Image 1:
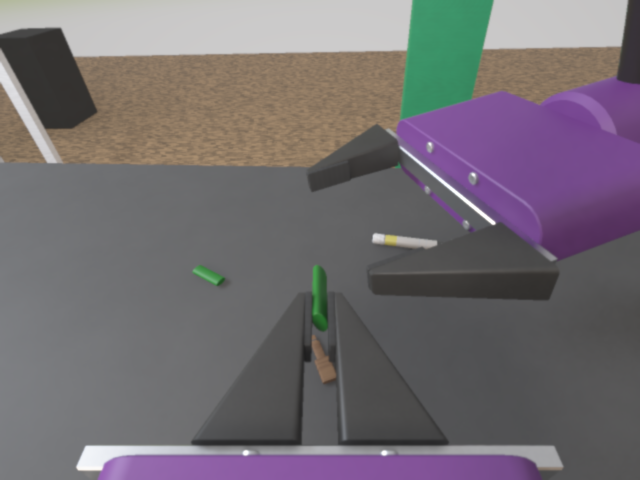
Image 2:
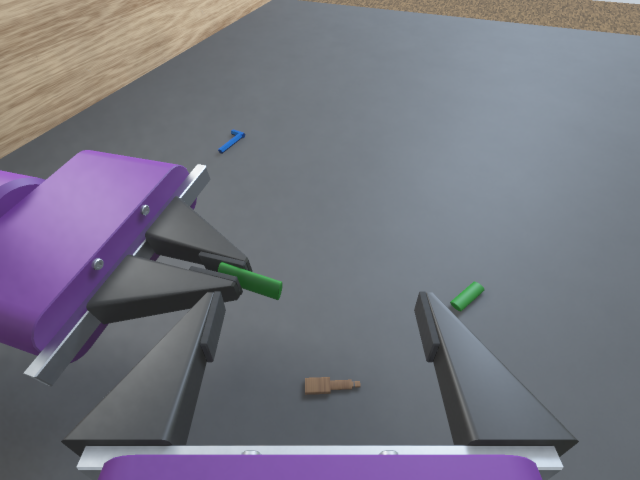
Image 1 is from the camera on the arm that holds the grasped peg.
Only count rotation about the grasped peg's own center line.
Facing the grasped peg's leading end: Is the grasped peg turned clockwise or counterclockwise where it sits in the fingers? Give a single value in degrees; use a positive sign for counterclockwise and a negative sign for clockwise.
-19
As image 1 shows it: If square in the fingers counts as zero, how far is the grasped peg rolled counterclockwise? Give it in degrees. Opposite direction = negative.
19
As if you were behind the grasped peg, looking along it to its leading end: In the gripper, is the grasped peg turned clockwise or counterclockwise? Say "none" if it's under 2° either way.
counterclockwise
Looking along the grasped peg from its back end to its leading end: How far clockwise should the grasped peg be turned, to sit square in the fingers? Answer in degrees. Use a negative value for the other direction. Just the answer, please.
19
